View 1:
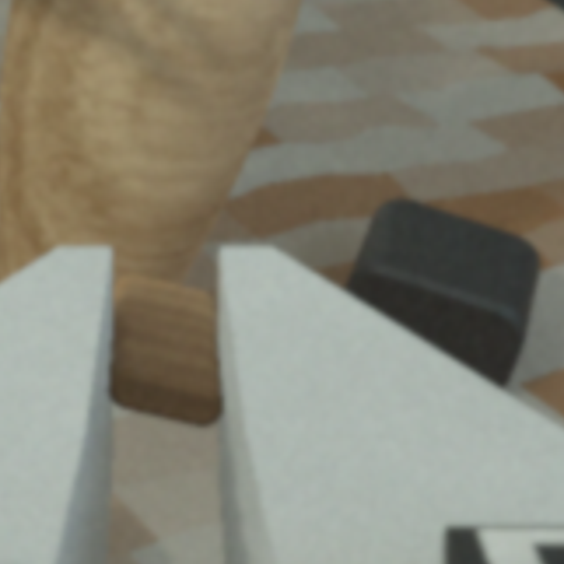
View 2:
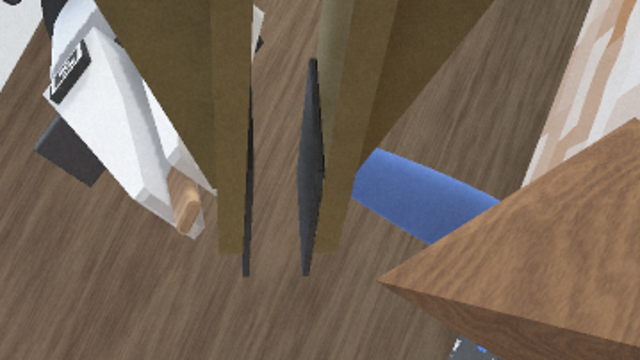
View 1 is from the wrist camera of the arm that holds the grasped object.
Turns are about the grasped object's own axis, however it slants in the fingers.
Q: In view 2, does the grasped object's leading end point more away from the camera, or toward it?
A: Toward
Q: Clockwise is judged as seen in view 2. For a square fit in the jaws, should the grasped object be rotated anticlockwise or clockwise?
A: Clockwise
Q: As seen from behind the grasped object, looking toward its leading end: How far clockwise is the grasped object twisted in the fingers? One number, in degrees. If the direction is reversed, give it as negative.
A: 14
